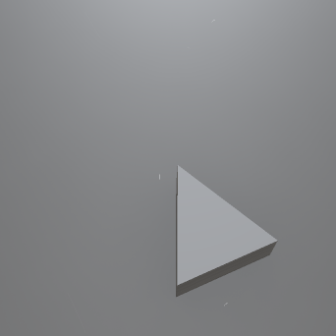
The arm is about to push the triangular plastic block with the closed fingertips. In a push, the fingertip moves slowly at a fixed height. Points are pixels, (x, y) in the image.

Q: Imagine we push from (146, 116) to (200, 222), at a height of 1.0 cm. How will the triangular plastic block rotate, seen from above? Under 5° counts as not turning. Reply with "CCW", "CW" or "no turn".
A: no turn
